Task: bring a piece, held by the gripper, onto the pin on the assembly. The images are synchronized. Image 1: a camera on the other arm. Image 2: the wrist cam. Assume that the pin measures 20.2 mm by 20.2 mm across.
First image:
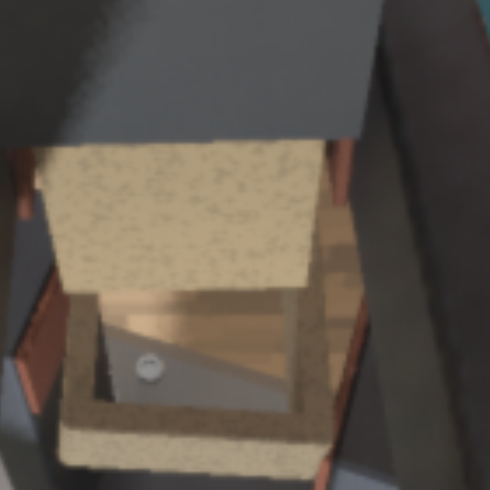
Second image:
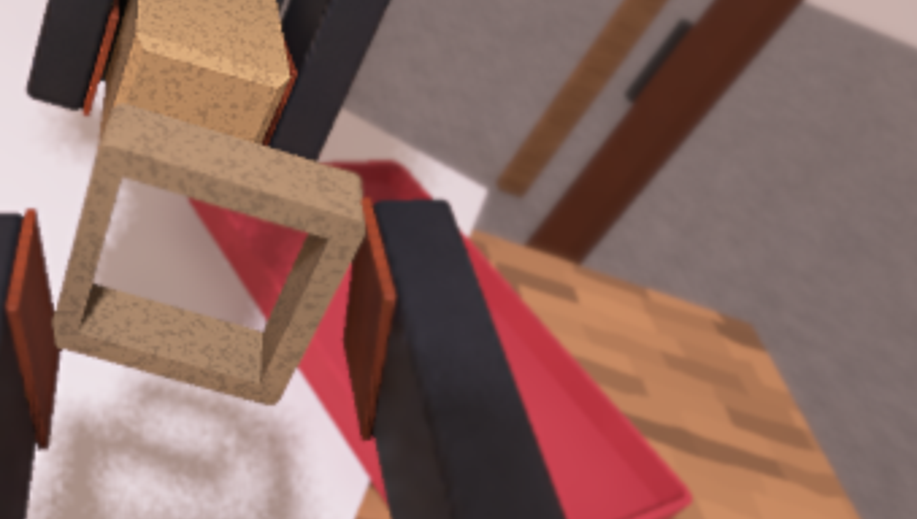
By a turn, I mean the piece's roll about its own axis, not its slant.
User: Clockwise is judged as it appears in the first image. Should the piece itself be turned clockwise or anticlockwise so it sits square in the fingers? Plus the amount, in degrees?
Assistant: 18 degrees clockwise
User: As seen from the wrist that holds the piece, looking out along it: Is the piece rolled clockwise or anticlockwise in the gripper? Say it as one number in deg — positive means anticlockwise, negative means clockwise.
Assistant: -18
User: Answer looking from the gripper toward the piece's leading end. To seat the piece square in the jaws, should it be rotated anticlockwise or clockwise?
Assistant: anticlockwise
